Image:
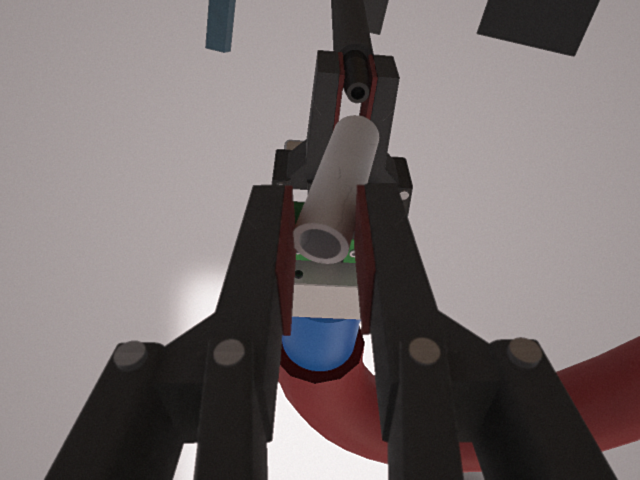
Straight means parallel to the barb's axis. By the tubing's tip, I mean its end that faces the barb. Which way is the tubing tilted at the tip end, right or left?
Right
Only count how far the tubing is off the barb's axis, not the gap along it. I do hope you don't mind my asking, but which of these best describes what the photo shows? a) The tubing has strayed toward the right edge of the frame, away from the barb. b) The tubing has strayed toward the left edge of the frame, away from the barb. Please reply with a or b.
b
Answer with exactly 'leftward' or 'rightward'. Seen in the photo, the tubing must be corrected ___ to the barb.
rightward
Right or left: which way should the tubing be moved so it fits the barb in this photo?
right
